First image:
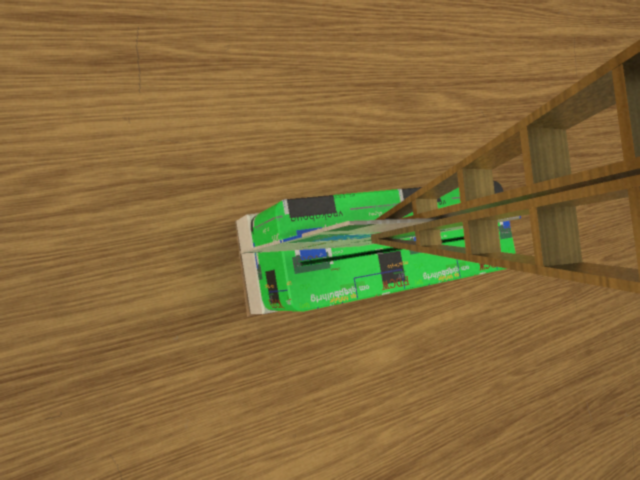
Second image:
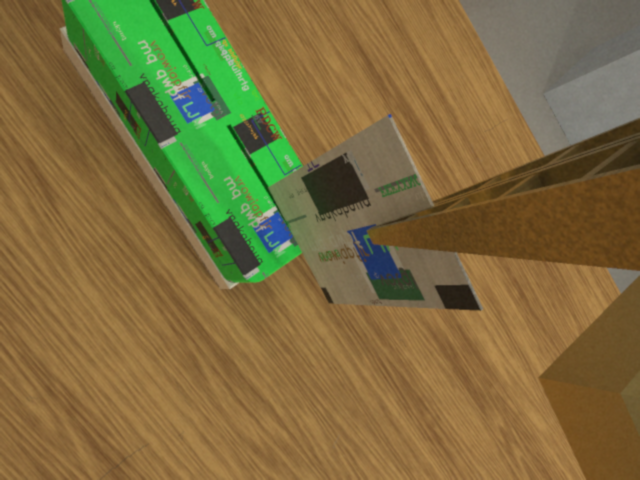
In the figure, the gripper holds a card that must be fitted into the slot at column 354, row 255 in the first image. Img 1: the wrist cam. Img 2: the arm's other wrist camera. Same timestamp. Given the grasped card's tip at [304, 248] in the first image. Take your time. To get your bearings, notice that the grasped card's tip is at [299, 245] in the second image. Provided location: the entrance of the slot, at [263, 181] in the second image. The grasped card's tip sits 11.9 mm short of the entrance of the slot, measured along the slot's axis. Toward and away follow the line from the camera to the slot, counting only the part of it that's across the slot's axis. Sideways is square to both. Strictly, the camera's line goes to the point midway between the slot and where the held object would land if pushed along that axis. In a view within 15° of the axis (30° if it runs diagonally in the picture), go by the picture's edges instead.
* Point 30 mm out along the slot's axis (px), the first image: [391, 247]
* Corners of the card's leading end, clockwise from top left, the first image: [243, 251], [357, 244], [357, 246], [244, 253]
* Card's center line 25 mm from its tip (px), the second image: [326, 239]
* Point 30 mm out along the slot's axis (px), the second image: [287, 165]
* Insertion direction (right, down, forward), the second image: [-0.41, 0.09, 0.91]
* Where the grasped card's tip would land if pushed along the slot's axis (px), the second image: [289, 247]
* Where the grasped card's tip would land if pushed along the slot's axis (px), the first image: [293, 251]
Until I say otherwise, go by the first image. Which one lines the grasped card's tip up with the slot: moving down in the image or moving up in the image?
Down
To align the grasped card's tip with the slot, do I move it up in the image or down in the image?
Down
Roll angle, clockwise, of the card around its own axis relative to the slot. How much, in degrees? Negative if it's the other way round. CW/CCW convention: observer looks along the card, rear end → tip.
+4
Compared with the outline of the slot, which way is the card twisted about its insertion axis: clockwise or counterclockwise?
It's twisted clockwise.
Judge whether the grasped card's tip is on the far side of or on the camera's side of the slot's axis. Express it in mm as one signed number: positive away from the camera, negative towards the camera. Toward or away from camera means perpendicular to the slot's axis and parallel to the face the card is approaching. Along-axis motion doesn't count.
-29.7
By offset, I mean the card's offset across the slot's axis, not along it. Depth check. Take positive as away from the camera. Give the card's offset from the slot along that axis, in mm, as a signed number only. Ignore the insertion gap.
-29.7
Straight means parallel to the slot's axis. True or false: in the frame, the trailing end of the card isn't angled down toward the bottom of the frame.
False
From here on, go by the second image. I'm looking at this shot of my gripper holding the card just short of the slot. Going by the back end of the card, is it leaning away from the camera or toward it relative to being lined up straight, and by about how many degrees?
Away from the camera, 2°
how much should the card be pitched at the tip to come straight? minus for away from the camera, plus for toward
-2°
